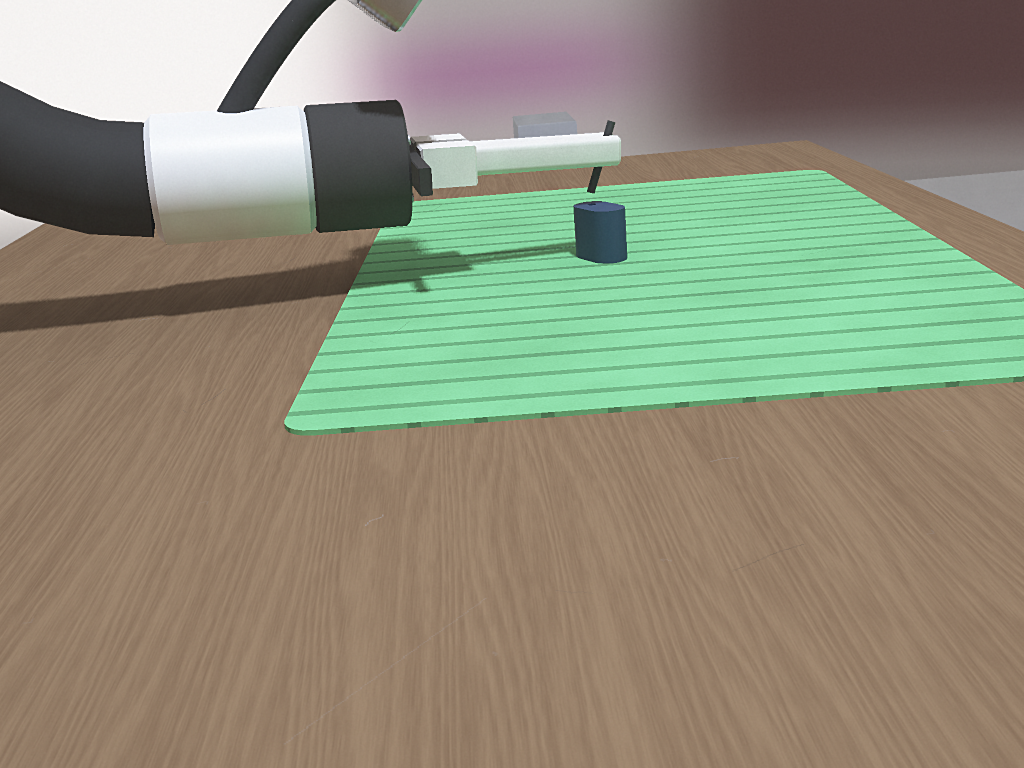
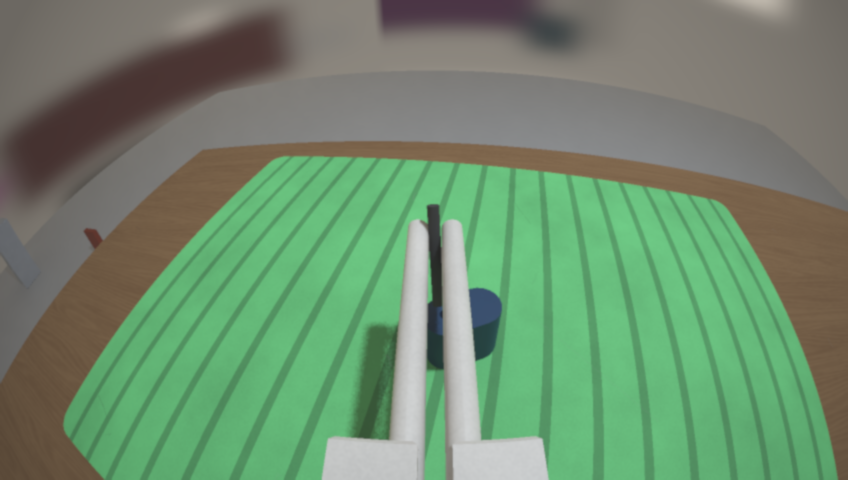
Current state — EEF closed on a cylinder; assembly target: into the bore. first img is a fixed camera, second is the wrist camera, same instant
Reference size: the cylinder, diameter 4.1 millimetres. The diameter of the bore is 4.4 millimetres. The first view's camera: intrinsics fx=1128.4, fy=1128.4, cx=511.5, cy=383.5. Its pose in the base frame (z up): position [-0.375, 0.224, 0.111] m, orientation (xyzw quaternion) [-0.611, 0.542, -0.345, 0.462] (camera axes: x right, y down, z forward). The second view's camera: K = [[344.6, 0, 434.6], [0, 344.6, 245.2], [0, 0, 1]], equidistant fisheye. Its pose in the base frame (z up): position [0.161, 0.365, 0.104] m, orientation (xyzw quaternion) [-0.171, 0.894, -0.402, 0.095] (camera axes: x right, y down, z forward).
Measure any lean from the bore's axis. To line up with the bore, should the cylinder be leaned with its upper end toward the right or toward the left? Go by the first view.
Its upper end should be leaned toward the left.

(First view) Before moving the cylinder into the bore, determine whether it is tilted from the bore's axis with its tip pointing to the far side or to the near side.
near side

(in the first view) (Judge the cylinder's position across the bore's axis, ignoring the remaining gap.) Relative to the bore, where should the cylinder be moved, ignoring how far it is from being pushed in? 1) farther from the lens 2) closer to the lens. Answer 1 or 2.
2

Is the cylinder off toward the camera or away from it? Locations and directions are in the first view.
away
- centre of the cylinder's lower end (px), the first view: [590, 192]
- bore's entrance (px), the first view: [591, 204]
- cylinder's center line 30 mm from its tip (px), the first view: [607, 134]
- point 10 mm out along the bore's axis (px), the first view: [590, 184]
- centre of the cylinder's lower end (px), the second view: [438, 304]
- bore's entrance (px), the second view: [445, 314]
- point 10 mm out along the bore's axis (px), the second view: [444, 297]
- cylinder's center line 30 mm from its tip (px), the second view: [433, 225]
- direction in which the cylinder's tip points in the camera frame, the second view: [0.05, 0.94, 0.35]
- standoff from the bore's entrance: 5.6 mm
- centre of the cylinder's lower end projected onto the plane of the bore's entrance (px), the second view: [438, 313]
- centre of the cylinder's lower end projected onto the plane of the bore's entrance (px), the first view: [591, 203]
